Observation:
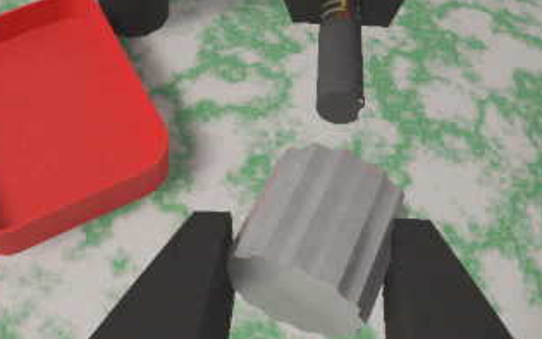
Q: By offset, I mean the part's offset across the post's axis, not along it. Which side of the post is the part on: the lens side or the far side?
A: the far side

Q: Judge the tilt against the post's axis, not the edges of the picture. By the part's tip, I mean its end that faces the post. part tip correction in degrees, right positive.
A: -20

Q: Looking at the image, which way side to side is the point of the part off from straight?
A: Right
